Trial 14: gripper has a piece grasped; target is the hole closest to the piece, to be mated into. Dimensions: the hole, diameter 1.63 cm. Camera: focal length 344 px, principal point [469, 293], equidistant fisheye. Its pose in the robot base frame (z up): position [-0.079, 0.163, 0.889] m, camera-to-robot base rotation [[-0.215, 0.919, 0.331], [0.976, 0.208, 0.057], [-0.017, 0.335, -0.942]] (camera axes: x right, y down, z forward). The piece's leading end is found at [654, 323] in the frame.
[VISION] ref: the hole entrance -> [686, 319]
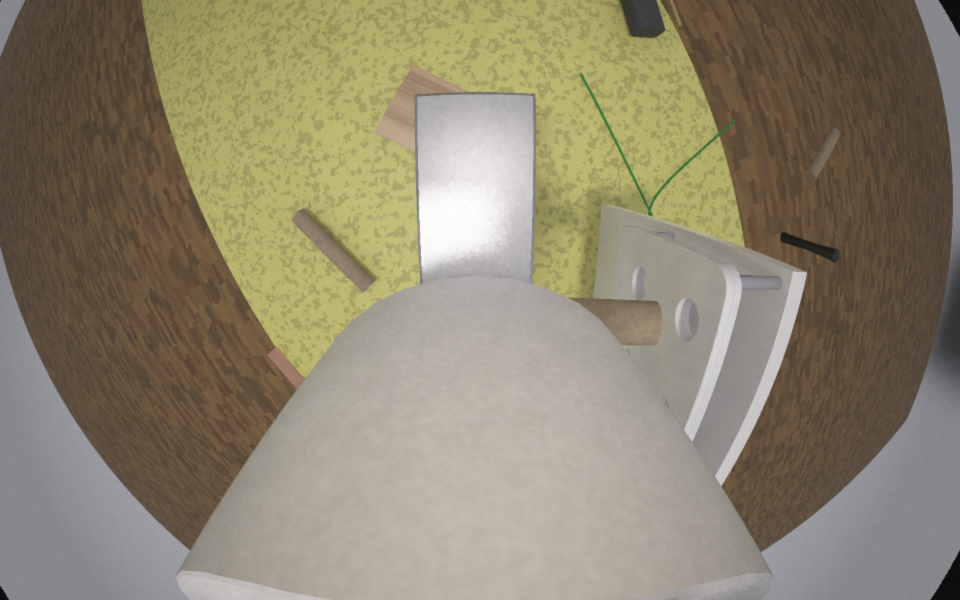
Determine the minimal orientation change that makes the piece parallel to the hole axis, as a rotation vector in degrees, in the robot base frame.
[-10, -2, -1]
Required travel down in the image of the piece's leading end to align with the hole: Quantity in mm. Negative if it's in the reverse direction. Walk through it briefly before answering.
Leading end at [654, 323], hole at [686, 319]
Gap along the axis ≈ 14.0 mm
Pushed straight in, it lands at [685, 322]
Its miss has a component of 2.4 px down in the image
Scale that way ≈ 2.7 px/mm
Offset = 2.4 / 2.7 = 0.9 mm
Answer: -0.9
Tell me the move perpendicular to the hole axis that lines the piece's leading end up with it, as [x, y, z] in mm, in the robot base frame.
[-1.1, -0.3, 0.4]
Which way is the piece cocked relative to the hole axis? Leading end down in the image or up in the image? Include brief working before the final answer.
Leading end at [654, 323]
10 mm back along its center line: [628, 322]
If it were straight, that would be at [630, 324]
The difference has a component of 1.6 px up in the image
At about 2.85 px/mm, that's 1.6 / 2.85 = 0.6 mm
Its tail end leans asin(0.6 / 10) = 3° that way, so its leading end points down in the image
Answer: Down
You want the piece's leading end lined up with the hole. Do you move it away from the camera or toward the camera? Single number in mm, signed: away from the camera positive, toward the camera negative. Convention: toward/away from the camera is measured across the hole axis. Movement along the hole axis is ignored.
-0.8
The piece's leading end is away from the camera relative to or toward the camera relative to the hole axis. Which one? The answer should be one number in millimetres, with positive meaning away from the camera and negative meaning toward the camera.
0.8
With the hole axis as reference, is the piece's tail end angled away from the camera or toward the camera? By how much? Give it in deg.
Away, 10°
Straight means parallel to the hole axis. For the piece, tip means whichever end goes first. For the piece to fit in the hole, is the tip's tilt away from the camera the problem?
No
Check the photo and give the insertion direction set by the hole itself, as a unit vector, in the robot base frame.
[-0.22, 0.97, 0.00]
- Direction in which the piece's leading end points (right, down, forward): [0.98, 0.04, -0.19]
